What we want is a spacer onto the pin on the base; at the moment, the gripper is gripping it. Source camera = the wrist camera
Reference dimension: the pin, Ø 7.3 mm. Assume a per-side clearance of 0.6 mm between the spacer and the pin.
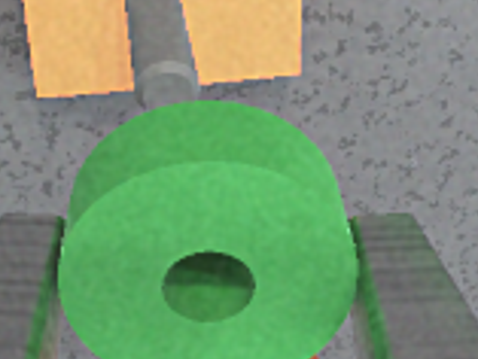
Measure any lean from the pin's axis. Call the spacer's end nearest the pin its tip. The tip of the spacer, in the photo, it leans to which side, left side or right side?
right

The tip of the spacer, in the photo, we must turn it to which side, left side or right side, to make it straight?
left

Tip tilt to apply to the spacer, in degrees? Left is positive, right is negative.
+4.7°

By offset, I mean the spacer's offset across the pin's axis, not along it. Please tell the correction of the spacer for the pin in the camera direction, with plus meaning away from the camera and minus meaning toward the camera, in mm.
-7.0 mm

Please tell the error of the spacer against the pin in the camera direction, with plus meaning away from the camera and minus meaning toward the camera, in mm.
+7.0 mm

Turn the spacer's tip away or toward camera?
toward

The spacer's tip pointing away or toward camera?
away

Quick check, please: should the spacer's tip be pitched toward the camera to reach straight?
Yes

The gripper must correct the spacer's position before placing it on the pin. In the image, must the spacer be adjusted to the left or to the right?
To the left
